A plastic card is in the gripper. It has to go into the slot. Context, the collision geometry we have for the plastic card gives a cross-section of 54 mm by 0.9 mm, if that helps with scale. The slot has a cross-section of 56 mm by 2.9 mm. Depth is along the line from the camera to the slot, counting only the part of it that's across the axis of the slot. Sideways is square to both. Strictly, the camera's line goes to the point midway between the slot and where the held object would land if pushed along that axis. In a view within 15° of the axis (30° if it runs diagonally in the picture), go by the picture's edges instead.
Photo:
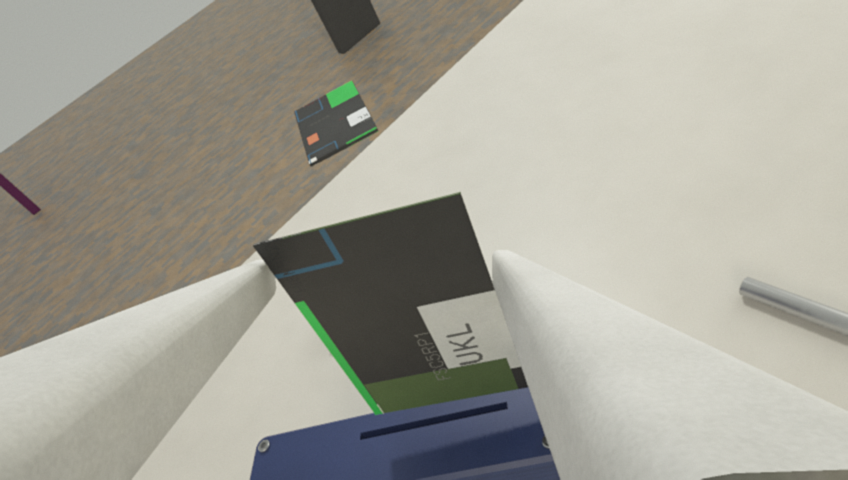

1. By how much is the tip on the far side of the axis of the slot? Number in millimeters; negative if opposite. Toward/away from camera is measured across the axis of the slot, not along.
-6

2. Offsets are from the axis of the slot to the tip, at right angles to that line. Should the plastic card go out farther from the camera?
Yes

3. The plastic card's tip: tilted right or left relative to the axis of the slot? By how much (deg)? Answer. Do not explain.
Left, 3 deg

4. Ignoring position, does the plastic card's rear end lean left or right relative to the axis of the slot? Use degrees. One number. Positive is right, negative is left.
3
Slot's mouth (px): (431, 421)
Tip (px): (450, 400)
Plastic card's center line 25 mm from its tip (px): (428, 359)
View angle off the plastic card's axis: 34 deg
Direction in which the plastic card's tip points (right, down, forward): [0.30, 0.69, 0.66]
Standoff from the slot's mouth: 11 mm
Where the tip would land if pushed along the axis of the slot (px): (460, 415)
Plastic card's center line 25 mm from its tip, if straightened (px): (423, 360)
